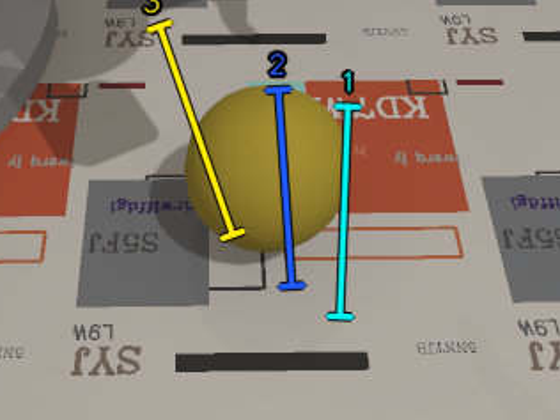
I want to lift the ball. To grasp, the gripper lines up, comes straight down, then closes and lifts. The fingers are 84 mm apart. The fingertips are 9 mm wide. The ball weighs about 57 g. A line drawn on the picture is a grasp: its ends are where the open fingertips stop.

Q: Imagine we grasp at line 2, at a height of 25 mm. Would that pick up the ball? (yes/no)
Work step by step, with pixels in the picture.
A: Open fingertips: [278, 89] and [291, 286]
Way in: clear.
The fingers overlap it by 31 mm from their tips.
Width at the pads: 56 mm
Once gripped, the pads press on it about 10° from head-on.
Weight: about 57 g
Center of mass: [266, 169], 7 mm horizontally from the middle of where it's gripped
The pads can hold that.
Answer: yes
